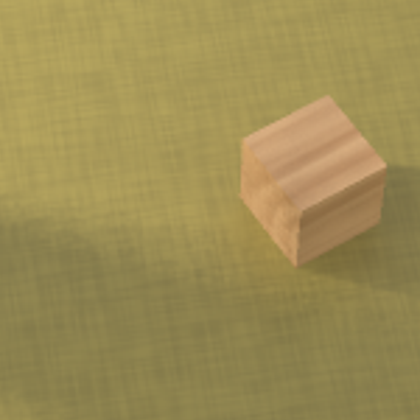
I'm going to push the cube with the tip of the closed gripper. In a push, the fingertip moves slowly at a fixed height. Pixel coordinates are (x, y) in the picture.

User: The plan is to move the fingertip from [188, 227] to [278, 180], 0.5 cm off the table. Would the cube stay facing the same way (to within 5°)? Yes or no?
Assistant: No
